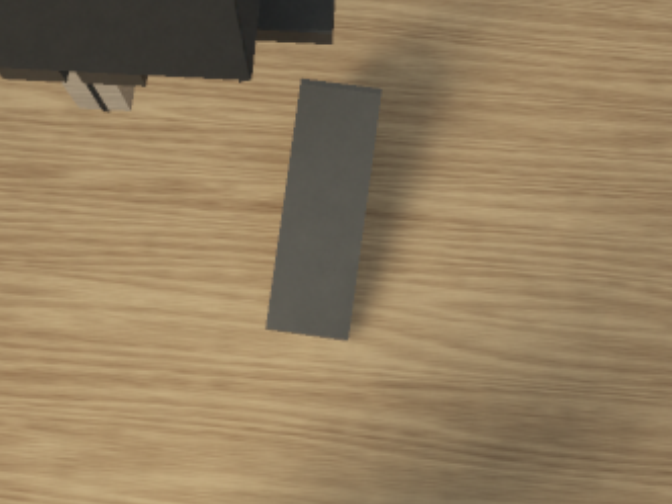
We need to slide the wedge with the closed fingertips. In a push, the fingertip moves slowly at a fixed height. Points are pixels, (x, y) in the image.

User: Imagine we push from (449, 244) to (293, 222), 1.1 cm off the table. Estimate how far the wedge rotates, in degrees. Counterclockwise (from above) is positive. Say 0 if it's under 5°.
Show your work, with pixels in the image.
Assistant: In the image, it goes mostly left.
The center of mass is at (329, 183).
The push's line passes below the center of mass.
Pushing left, below the center of mass, turns it clockwise.
Answer: -45
